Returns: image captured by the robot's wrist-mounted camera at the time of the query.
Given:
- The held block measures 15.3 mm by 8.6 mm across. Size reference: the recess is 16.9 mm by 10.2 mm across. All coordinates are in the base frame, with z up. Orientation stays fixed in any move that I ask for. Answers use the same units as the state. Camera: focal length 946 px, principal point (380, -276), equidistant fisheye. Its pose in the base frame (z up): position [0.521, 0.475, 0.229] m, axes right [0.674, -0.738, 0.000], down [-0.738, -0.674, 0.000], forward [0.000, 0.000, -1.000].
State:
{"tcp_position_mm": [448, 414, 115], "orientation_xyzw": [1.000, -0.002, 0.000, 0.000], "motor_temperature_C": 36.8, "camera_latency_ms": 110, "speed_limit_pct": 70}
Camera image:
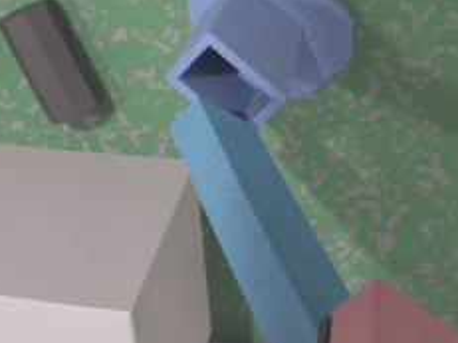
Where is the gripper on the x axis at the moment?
448 mm
